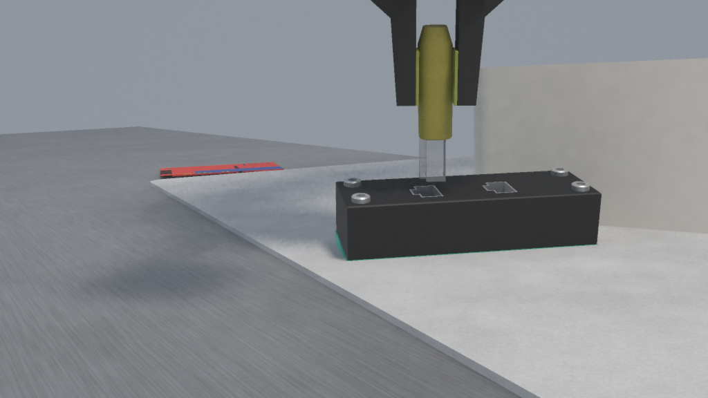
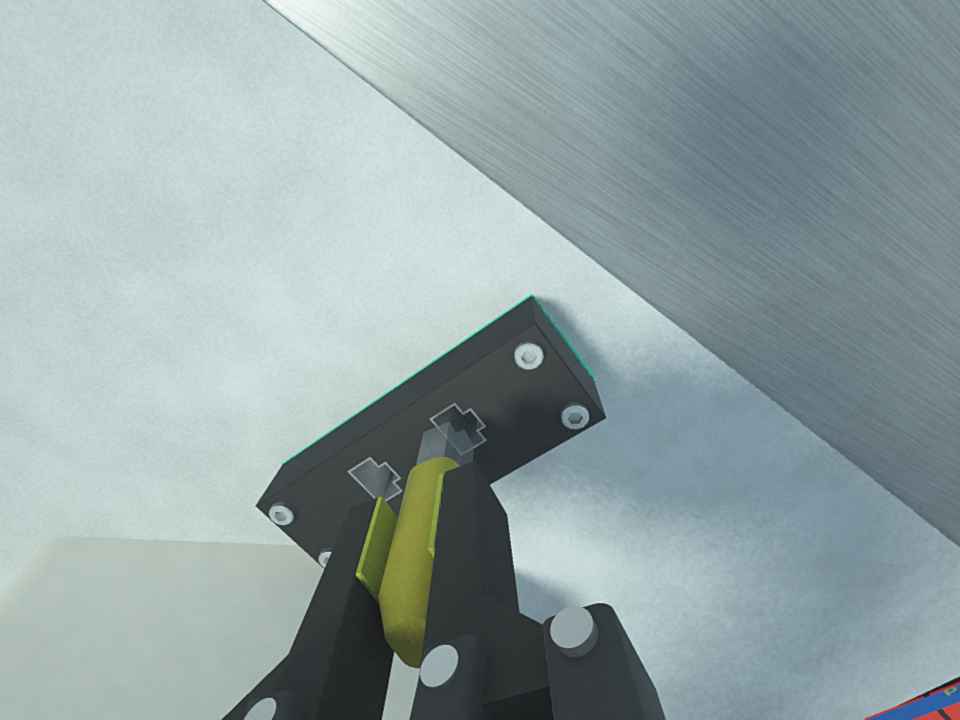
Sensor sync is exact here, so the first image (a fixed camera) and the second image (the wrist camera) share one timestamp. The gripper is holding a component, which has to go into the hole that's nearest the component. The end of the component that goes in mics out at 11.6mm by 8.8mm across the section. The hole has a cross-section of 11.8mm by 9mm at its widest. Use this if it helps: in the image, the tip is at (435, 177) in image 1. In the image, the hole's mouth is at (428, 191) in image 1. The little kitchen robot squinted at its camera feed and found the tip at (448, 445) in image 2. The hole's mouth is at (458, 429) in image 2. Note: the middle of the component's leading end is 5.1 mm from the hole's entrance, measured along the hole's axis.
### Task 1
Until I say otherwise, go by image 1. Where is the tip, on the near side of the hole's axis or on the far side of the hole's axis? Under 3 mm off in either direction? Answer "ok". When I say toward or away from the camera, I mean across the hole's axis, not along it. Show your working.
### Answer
Image 1: tip at (435, 177), hole at (428, 191)
Image 2: tip at (448, 445), hole at (458, 429)
Let g be the gap along the axis, d the offset away from image 1's camera, and s the offset to the right in image 1
s ≈ 2.3 mm
In image 1 it looks 5.0 mm out along the axis: 0.95 g + 0.3 d = 5.0
In image 2 it looks 4.1 mm out along the axis: 0.53 g + 0.73 d + 0.44 s = 4.1
Solving: g = 5.1 mm, d = 0.5 mm
Answer: ok
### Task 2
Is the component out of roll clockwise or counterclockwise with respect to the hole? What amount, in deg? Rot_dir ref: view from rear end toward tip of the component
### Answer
11° clockwise
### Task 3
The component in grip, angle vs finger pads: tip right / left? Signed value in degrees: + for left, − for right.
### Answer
-1
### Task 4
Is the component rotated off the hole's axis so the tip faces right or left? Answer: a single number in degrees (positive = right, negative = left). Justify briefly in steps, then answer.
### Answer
Tip at (435, 177)
50 mm back along its center line: (435, 32)
If it were straight, that would be at (438, 32)
The difference has a component of 3.7 px left
At about 3.03 px/mm, that's 3.7 / 3.03 = 1.2 mm
Its rear end leans asin(1.2 / 50) = 1° that way, so its tip points right
Answer: +1
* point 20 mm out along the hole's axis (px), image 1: (429, 136)
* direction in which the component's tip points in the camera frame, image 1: [0.03, 0.95, 0.31]
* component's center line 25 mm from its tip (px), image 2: (437, 517)
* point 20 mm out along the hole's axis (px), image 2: (450, 480)
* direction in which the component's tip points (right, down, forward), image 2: [0.03, -0.40, 0.92]
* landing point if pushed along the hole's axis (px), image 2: (450, 434)
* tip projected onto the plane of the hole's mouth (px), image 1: (434, 191)
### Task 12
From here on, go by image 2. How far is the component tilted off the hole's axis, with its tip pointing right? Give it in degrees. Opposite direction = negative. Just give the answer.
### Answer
-1
